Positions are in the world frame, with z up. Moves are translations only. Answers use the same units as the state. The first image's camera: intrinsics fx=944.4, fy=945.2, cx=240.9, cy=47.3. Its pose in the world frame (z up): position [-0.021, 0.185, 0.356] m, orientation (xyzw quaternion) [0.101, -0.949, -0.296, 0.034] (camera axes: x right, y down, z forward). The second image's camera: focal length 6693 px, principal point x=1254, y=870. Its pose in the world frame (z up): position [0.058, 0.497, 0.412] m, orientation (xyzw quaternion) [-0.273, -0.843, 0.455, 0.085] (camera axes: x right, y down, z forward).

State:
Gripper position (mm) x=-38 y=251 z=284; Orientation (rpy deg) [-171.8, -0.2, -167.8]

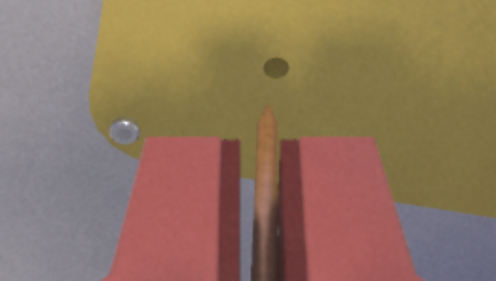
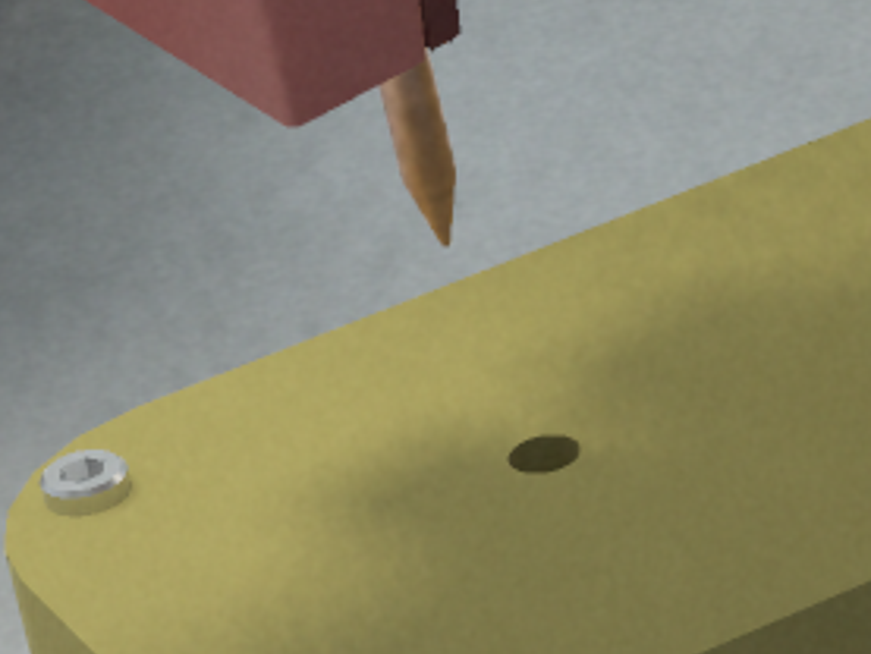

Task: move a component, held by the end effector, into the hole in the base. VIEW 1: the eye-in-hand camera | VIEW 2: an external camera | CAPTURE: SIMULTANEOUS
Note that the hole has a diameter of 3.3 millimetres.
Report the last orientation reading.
[-171.8, -0.2, -167.8]
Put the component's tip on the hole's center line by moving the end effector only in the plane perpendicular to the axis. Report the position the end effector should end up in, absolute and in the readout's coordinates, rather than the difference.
x=-40 y=253 z=284
